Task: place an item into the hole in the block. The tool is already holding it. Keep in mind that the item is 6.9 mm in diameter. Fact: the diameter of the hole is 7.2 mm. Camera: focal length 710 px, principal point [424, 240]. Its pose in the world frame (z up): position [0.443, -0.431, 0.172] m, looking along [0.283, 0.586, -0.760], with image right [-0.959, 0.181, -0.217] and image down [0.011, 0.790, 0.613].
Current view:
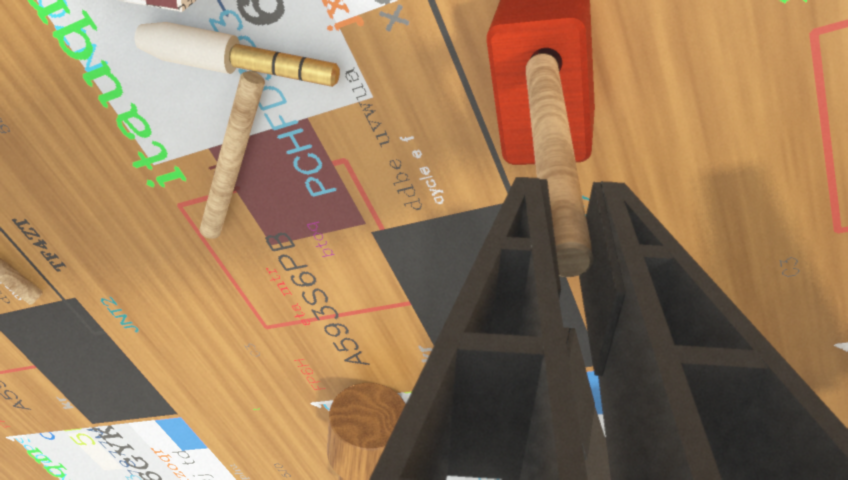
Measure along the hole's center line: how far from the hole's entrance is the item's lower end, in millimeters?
2.7 mm

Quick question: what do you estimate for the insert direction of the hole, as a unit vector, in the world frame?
[0.00, 0.00, -1.00]

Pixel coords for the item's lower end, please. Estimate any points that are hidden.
[541, 67]

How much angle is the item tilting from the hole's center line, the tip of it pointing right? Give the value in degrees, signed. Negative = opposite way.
-9

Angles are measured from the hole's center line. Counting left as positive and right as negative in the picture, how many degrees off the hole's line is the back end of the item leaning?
-9°

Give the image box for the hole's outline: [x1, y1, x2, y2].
[529, 47, 562, 78]

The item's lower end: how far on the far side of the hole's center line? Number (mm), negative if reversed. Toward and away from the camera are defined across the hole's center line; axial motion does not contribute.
0.0

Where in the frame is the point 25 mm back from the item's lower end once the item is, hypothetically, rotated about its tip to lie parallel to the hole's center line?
[529, 123]

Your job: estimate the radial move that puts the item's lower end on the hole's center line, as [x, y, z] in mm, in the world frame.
[-0.7, 0.2, 0.0]

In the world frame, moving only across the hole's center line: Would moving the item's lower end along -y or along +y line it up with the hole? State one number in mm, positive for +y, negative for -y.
0.2

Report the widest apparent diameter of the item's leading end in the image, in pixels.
27 px

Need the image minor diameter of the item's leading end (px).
24 px

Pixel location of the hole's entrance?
[545, 63]

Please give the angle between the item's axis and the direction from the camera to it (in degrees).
26°

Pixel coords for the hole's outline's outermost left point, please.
[529, 60]

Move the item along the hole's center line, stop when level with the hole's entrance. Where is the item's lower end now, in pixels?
[542, 62]
